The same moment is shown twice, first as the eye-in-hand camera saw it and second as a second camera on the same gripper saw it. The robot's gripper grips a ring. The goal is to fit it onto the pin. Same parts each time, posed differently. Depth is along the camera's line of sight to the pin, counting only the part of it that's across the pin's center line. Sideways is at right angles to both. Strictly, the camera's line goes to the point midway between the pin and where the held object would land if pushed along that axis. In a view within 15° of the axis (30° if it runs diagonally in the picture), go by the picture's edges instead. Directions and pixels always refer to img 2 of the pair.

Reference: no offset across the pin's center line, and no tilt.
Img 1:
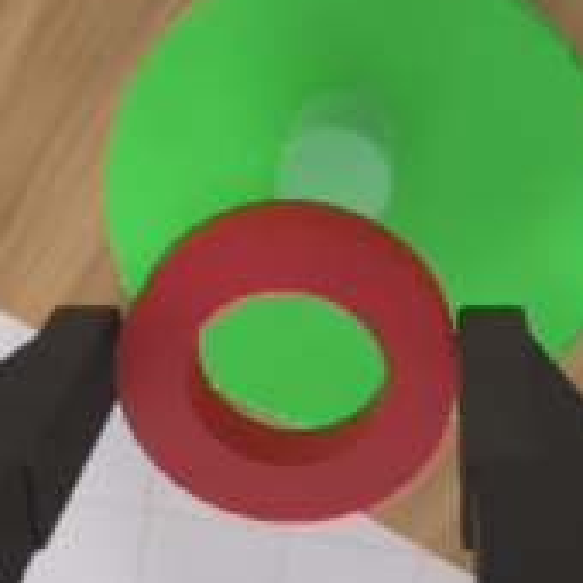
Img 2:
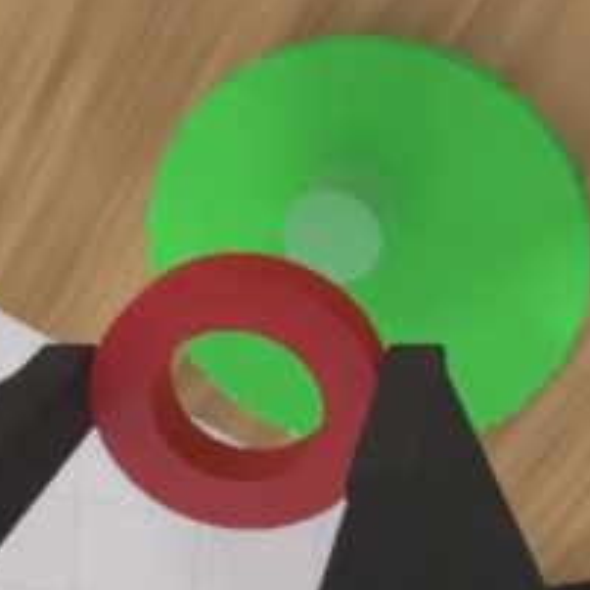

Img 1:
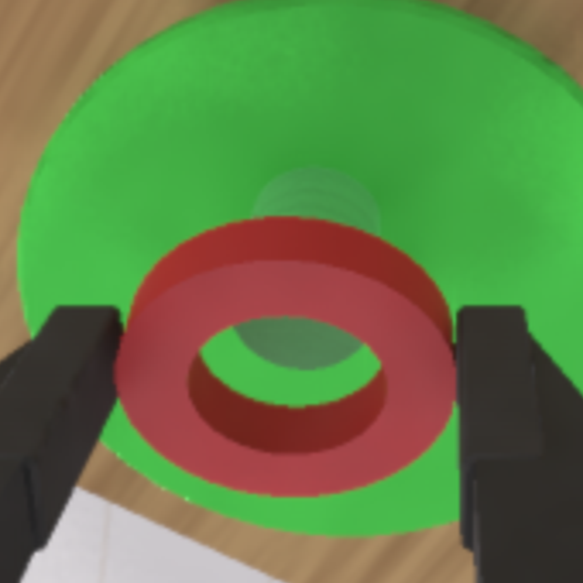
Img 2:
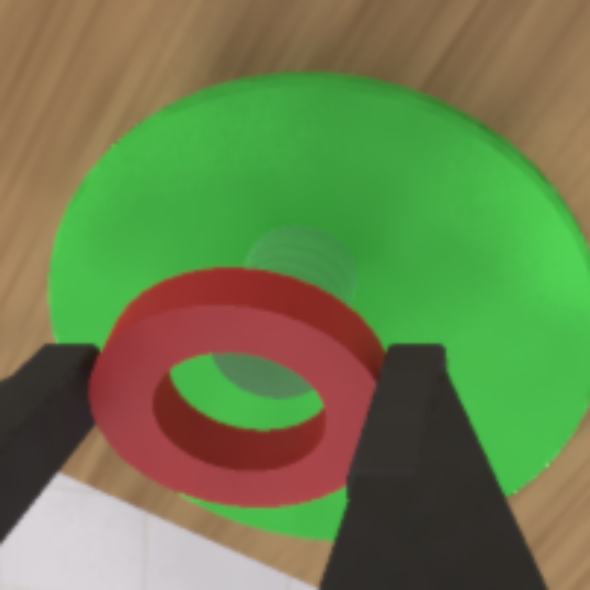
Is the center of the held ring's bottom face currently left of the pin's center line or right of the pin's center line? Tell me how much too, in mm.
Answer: left, 1.1 mm
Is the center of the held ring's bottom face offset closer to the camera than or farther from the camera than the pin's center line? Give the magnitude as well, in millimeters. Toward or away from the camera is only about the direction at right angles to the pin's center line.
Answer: closer, 2.4 mm

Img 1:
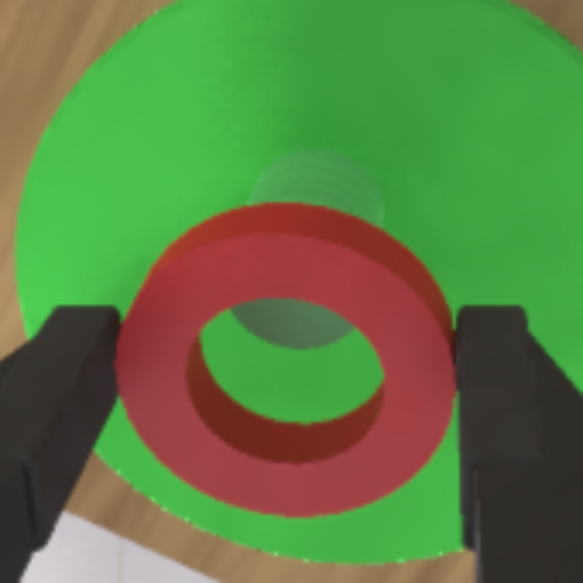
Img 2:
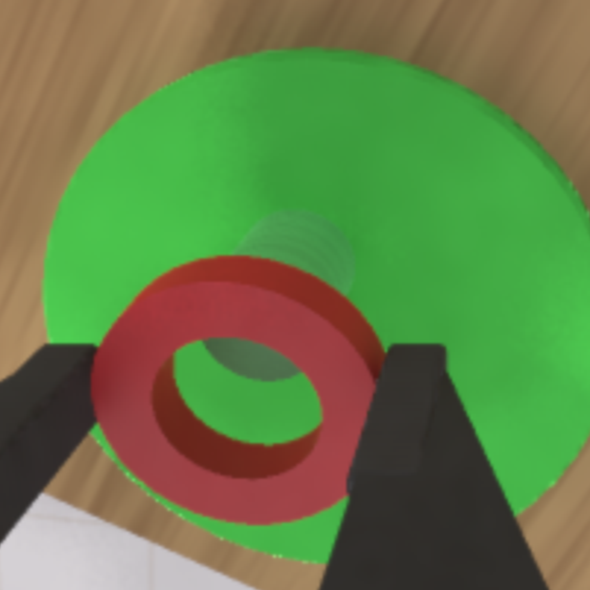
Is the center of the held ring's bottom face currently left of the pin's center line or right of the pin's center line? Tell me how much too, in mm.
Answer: right, 2.6 mm
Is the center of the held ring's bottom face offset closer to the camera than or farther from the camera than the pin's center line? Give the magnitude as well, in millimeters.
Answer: farther, 3.8 mm
